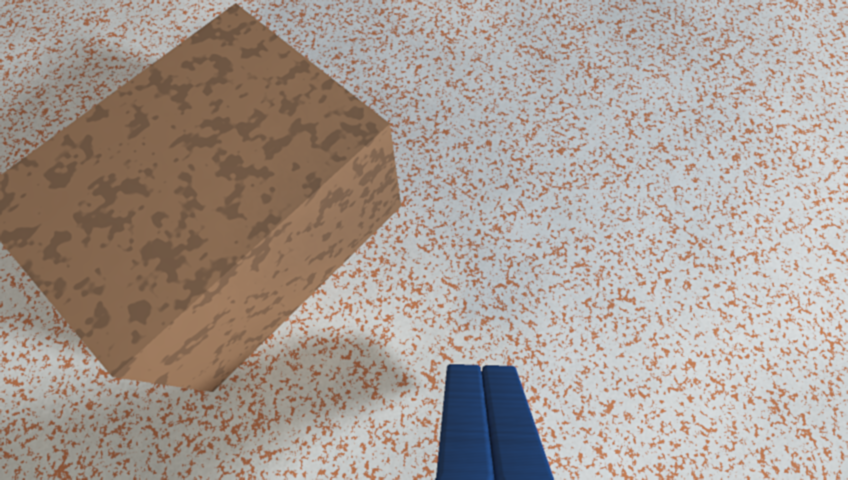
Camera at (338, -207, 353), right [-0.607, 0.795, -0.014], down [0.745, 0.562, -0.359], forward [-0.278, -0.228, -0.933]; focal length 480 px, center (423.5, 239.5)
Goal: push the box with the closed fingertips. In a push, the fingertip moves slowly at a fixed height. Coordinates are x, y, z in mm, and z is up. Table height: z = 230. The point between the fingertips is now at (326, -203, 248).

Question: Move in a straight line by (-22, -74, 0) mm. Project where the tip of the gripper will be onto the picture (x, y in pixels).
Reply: (293, 134)

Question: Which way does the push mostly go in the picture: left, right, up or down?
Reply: up

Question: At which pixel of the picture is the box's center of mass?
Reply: (223, 203)

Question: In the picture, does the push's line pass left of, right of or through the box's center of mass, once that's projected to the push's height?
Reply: Right of it

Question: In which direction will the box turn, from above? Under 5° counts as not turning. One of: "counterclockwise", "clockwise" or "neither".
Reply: counterclockwise
